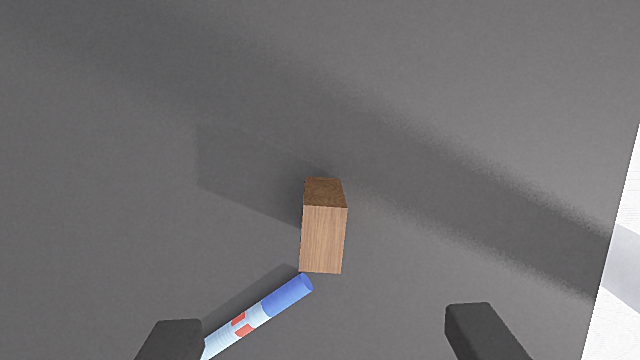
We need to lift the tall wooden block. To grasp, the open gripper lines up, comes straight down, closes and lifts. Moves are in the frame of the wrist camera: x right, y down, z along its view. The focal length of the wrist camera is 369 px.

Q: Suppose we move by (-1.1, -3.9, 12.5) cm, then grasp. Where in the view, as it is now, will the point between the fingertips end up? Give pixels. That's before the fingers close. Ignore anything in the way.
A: (304, 180)

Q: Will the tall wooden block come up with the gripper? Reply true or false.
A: false

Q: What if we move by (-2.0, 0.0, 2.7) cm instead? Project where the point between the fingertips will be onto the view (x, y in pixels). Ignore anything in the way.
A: (265, 293)

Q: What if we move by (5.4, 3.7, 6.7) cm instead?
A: (442, 348)

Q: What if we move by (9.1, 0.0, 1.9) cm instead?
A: (606, 301)
